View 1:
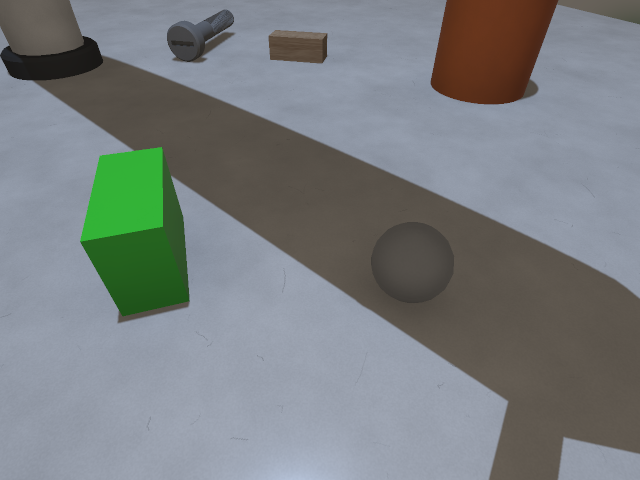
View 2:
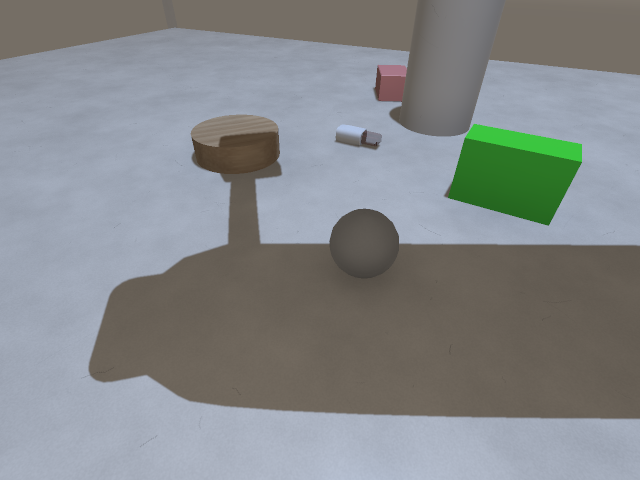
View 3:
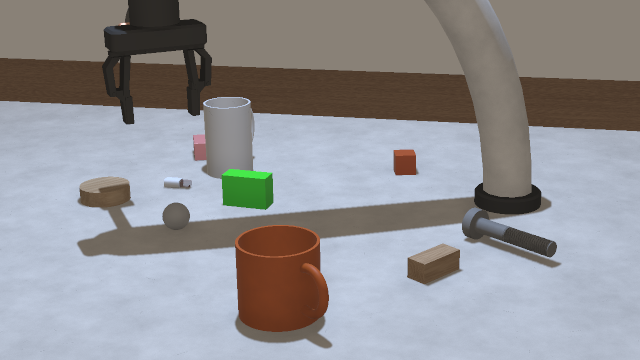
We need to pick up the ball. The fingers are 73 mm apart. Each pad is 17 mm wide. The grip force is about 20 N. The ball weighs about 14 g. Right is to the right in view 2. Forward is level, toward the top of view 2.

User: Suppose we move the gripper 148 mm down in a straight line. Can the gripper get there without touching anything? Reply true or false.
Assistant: true
